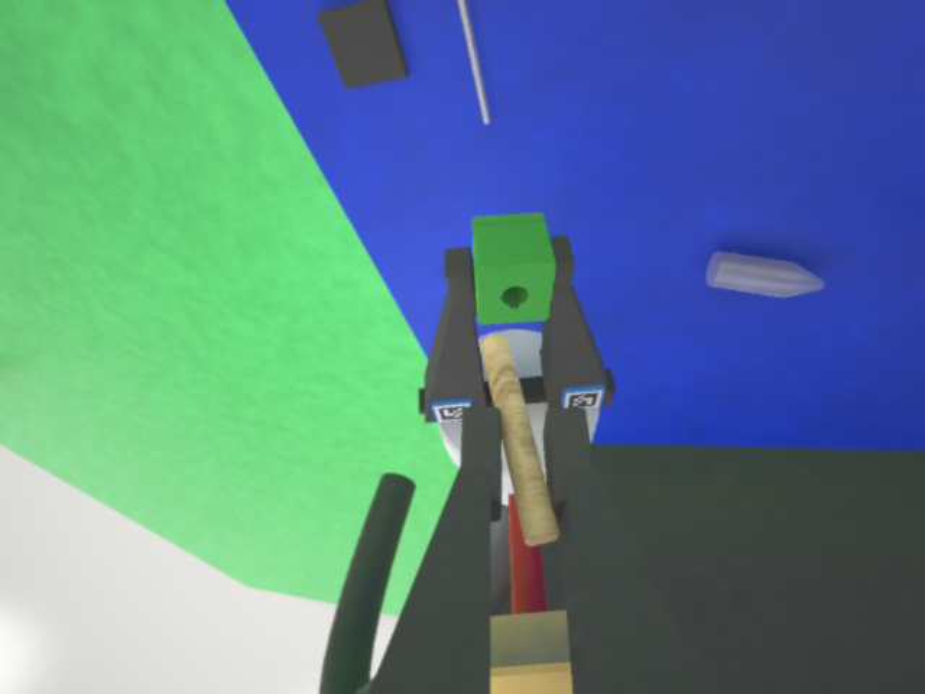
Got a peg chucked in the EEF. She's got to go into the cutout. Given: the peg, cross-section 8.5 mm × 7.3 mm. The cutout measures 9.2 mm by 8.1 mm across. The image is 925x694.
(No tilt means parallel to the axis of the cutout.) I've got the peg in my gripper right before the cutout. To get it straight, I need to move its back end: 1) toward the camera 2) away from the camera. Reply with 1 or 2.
1

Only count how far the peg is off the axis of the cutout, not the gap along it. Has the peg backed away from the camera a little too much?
No

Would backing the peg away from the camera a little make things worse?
No

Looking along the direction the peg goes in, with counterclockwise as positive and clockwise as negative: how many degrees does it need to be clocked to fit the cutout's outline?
25°

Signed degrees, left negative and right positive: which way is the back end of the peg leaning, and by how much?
+6°

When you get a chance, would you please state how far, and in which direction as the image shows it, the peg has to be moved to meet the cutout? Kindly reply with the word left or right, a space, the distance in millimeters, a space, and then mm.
right 7.4 mm
